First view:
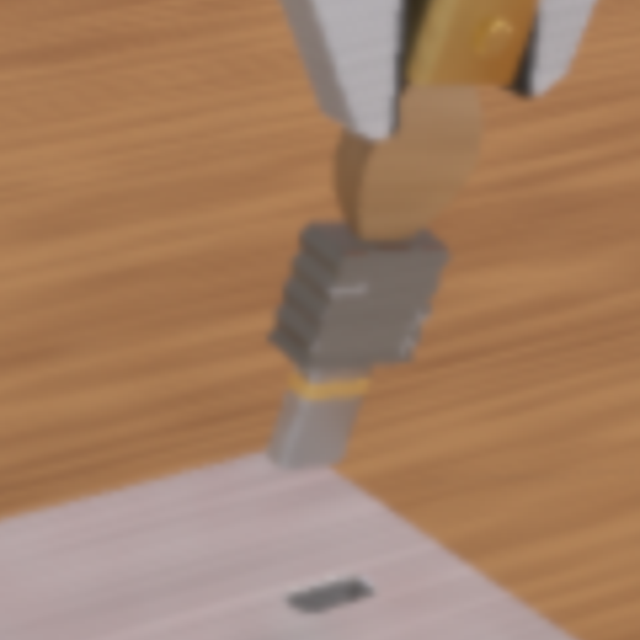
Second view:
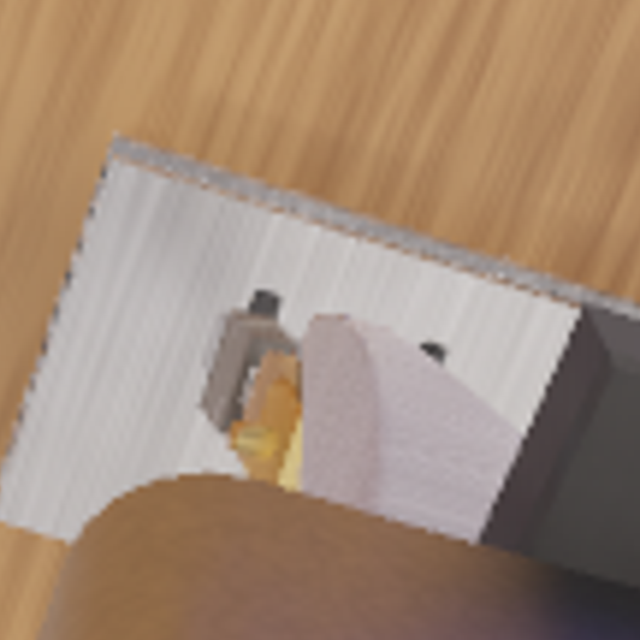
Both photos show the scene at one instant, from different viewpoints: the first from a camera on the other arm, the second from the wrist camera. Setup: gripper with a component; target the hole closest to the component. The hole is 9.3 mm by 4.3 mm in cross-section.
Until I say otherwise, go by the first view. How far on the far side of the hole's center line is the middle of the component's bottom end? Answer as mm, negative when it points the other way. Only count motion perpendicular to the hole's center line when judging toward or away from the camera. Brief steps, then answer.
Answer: The first view: tip at [302, 458], hole at [330, 593]
The second view: tip at [219, 339], hole at [259, 322]
Let g be the gap along the axis, d the offset away from the first view's camera, and s the offset to the right in the first view
s ≈ -4.3 mm
In the first view it looks 12.4 mm out along the axis: 0.87 g + 0.49 d = 12.4
In the second view it looks 1.1 mm out along the axis: 0.36 g - 0.88 d - 0.31 s = 1.1
Solving: g = 11.5 mm, d = 5.0 mm
=> 5.0
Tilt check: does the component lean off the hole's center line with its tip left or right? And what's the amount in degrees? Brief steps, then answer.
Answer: Tip at [302, 458]
30 mm back along its center line: [401, 169]
If it were straight, that would be at [340, 157]
The difference has a component of 62.2 px right
At about 11.15 px/mm, that's 62.2 / 11.15 = 5.6 mm
Its rear end leans asin(5.6 / 30) = 11° that way, so its tip points left
=> 11 deg left
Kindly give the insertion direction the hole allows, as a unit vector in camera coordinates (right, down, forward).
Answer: [-0.07, 0.79, 0.61]
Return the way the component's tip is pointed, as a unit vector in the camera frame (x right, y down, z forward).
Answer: [-0.26, 0.75, 0.61]
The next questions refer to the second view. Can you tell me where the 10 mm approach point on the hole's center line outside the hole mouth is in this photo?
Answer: [264, 349]
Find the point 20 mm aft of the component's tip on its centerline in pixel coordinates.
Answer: [252, 382]
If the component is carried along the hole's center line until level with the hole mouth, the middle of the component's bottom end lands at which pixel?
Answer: [215, 309]
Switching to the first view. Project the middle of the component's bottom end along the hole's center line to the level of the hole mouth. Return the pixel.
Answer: [289, 563]
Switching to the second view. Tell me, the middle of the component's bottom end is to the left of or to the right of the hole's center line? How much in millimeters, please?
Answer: 5.8 mm left
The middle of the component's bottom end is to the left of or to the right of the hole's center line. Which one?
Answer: Left
